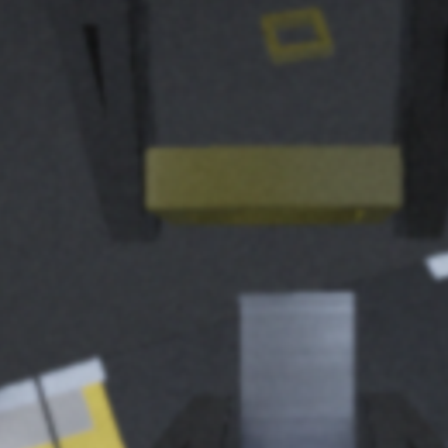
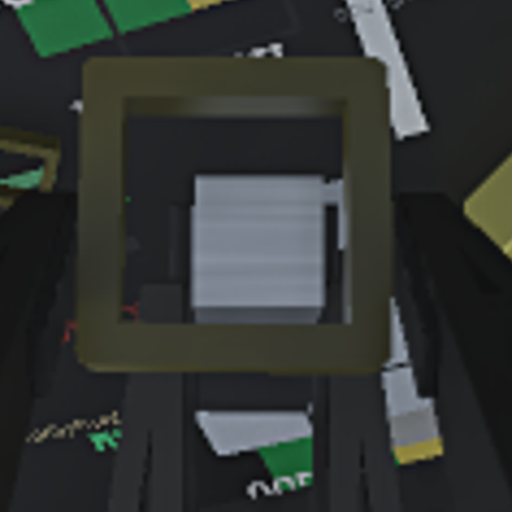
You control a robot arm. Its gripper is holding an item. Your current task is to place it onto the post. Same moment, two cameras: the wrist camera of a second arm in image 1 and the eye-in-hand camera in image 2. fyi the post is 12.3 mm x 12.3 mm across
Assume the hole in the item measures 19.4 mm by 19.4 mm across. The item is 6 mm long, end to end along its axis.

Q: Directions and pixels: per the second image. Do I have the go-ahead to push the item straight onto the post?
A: Yes. It's lined up and straight, so slide it straight on.
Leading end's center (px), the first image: [275, 217]
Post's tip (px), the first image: [296, 294]
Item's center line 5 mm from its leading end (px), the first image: [275, 174]
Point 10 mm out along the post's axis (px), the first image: [295, 206]
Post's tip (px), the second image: [258, 241]
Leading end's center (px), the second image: [234, 222]
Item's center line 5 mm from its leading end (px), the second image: [235, 211]
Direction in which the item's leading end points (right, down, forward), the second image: [0.01, 0.25, 0.97]
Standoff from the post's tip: 9 mm
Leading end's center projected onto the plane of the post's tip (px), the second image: [234, 239]
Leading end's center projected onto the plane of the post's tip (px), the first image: [276, 294]
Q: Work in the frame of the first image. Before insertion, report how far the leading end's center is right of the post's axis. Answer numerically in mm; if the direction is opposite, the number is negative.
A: -2
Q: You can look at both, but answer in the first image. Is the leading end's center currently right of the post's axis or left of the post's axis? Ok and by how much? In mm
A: Left, 2 mm
